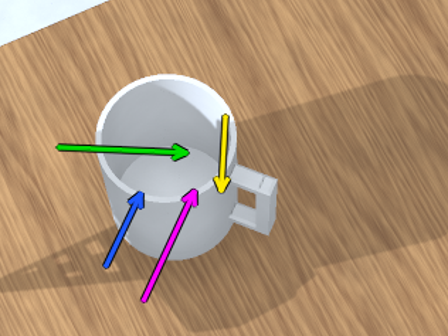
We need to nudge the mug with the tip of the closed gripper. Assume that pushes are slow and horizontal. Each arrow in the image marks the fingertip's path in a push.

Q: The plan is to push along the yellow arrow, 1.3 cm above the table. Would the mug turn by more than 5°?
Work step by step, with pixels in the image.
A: The push goes from [225, 116] to [221, 190].
In the image, it goes mostly down.
The center of mass is at [179, 178]. Projected to the push's height, it's at [182, 196].
The push's line passes right of the center of mass.
Pushing down, right of the center of mass, turns it clockwise.
Answer: Yes.
